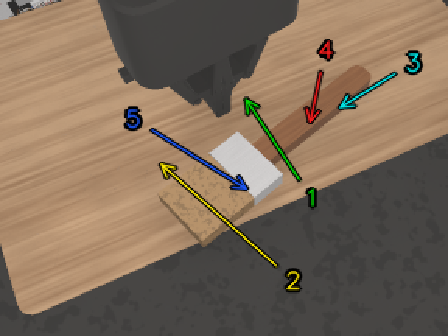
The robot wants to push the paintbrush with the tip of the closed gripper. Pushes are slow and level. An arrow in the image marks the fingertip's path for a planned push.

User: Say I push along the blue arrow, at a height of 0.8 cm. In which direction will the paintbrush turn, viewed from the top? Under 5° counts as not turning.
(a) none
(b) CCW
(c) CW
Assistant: b
